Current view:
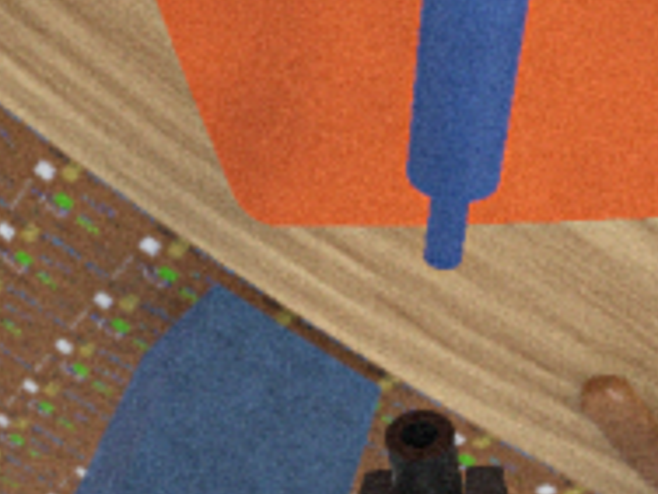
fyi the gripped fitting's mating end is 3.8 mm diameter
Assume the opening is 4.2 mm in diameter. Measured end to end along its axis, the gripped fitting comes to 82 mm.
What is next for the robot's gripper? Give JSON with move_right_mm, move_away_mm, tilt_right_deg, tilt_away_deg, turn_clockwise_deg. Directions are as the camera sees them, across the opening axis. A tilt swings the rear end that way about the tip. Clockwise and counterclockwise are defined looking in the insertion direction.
{"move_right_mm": -5.1, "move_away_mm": -0.8, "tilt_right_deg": -11, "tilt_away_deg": 2, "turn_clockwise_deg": 0}
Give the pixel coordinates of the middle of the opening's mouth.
(419, 434)
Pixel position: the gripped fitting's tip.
(442, 258)
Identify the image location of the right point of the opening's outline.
(438, 432)
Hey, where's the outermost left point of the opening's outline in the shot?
(400, 437)
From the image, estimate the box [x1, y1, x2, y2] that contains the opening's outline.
[400, 420, 438, 448]
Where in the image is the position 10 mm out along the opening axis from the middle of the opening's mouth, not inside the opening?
(408, 370)
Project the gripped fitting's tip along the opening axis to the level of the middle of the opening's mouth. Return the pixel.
(464, 423)
